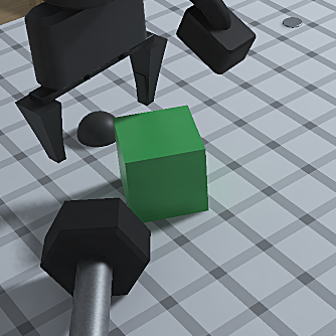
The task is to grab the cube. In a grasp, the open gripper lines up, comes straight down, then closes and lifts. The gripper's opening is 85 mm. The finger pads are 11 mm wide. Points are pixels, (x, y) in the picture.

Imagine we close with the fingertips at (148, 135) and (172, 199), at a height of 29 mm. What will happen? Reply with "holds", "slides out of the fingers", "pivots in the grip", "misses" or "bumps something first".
holds
